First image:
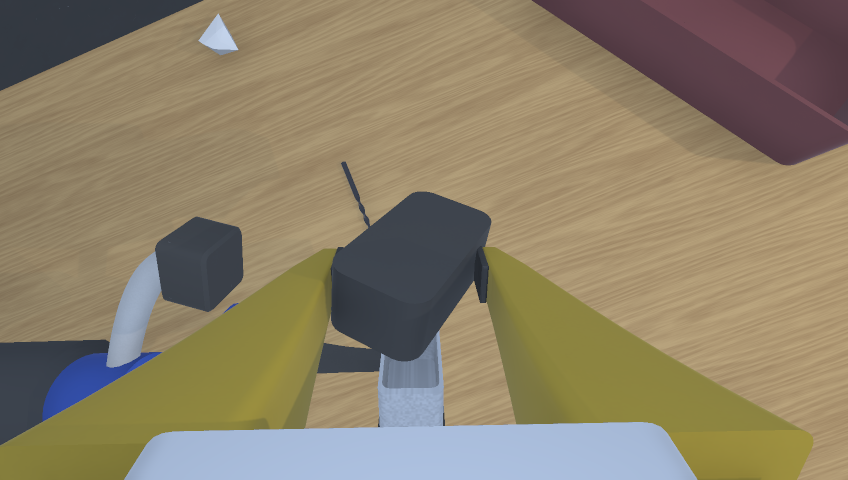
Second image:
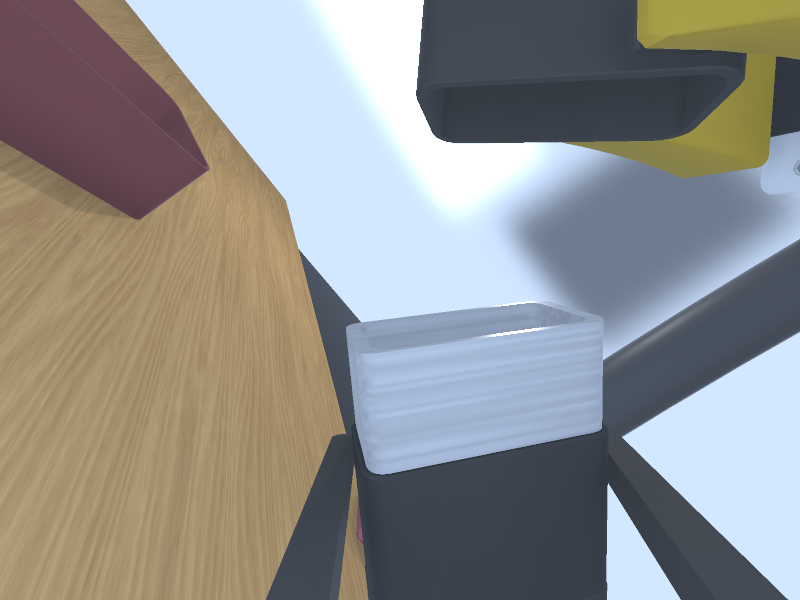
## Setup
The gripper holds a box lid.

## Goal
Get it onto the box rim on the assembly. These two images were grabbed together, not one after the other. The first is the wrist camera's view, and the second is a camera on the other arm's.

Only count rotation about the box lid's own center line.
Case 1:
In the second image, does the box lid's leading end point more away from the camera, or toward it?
toward
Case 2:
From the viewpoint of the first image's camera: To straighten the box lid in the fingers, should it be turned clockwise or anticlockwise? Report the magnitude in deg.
anticlockwise, 29°
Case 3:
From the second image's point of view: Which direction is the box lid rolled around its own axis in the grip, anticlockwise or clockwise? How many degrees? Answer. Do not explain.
anticlockwise, 29°
